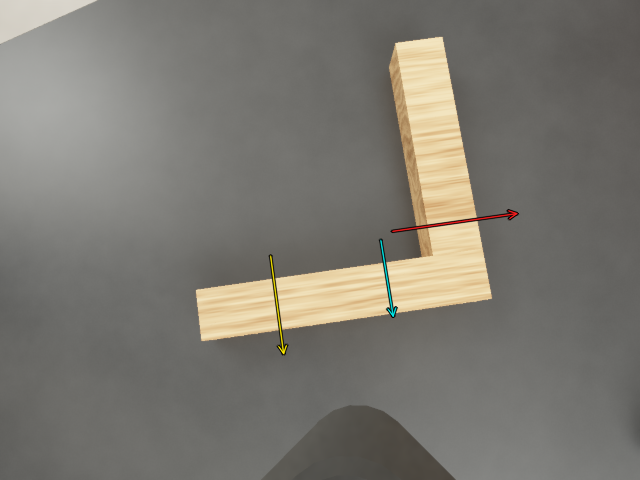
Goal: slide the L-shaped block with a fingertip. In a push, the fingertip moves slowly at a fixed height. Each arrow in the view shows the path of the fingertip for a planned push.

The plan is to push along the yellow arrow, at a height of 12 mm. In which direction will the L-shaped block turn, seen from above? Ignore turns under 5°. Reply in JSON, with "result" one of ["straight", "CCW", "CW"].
{"result": "CCW"}
